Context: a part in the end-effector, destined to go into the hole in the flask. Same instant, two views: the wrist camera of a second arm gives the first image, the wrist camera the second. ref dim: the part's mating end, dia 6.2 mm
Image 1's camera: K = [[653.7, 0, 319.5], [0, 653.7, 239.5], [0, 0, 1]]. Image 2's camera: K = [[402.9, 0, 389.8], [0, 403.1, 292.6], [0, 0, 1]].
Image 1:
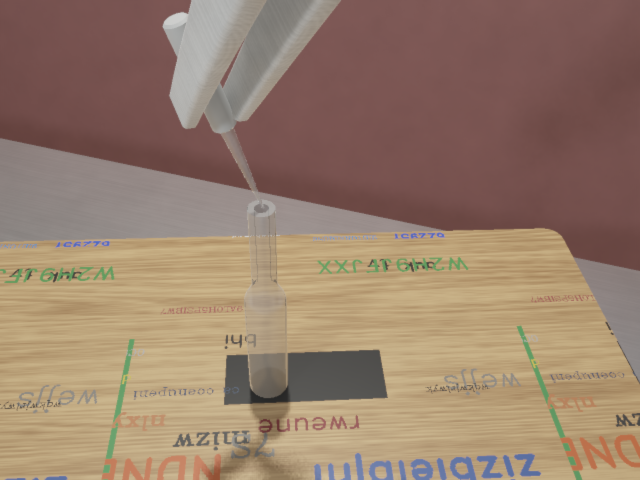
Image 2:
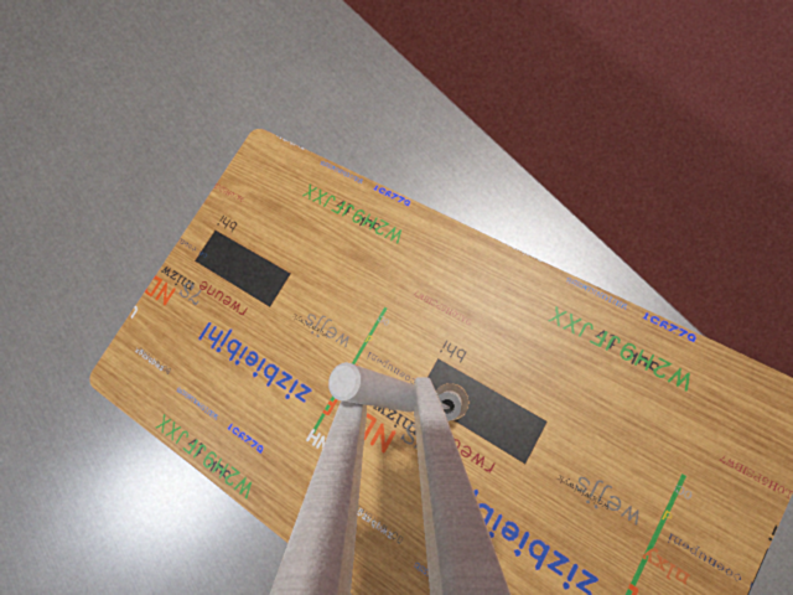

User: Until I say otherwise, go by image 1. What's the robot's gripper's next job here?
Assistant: Tilt the part's tail end 18 degrees right, pivoting on its tip. Move the part 1 mm left. Then guide it straight in.
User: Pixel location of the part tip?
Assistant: (263, 207)
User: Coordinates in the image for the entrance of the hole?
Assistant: (261, 208)
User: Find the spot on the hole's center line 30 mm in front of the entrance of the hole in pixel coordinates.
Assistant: (259, 153)
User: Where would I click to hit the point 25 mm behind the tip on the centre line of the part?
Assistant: (244, 166)
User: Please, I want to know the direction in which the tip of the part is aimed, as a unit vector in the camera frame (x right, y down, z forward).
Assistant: [0.28, 0.69, 0.67]
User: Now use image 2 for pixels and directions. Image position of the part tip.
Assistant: (448, 407)
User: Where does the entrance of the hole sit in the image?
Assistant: (447, 406)
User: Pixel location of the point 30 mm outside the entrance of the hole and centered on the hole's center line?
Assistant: (444, 409)
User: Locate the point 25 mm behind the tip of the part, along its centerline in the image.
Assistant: (430, 403)
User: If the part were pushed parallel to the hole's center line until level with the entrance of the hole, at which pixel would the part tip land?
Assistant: (448, 407)
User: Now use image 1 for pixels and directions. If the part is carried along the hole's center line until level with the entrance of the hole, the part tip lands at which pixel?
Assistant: (263, 208)
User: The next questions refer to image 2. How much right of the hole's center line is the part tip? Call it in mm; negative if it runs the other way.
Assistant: 1
